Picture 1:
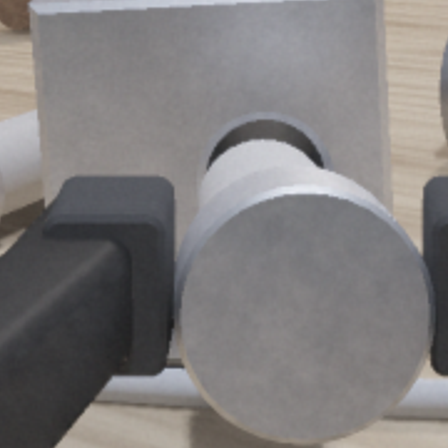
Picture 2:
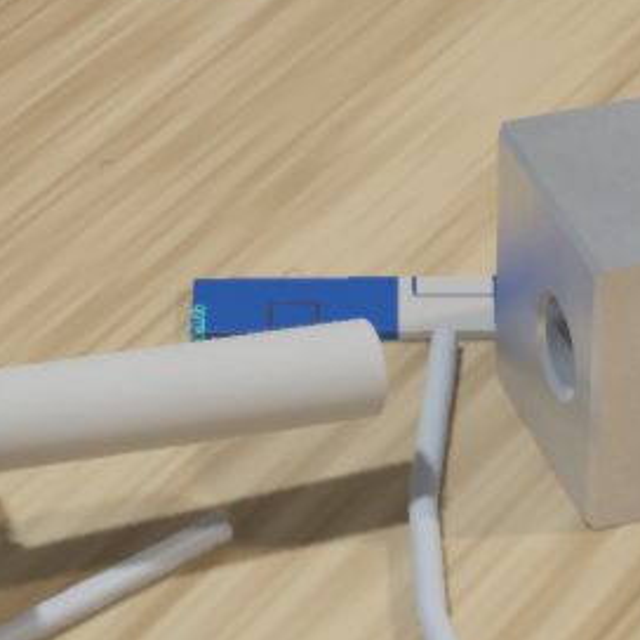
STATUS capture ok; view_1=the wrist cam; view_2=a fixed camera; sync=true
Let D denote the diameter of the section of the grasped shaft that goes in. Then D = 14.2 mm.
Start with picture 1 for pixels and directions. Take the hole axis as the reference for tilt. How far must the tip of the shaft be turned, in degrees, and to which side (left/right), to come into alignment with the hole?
2 degrees, right
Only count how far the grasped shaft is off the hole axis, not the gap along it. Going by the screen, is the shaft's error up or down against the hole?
The error is up on the screen.
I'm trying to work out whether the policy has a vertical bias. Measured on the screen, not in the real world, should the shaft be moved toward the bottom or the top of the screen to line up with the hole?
Bottom
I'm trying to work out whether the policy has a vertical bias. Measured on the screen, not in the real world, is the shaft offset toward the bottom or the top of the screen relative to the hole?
Top
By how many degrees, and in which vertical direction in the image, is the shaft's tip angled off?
5° down
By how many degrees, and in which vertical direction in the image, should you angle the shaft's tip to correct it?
5° up
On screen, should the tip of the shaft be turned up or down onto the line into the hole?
up
